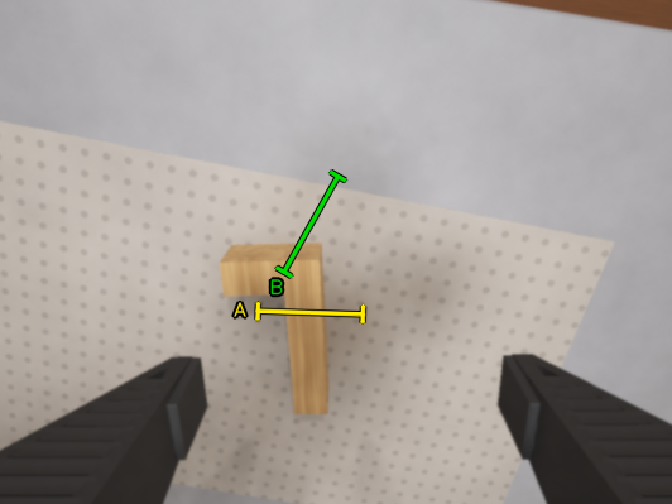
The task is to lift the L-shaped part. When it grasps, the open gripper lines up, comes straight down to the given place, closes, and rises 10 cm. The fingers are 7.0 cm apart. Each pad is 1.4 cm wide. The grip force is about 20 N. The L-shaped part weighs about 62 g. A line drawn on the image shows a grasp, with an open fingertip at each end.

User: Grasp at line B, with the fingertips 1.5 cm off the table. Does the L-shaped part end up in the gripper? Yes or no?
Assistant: No
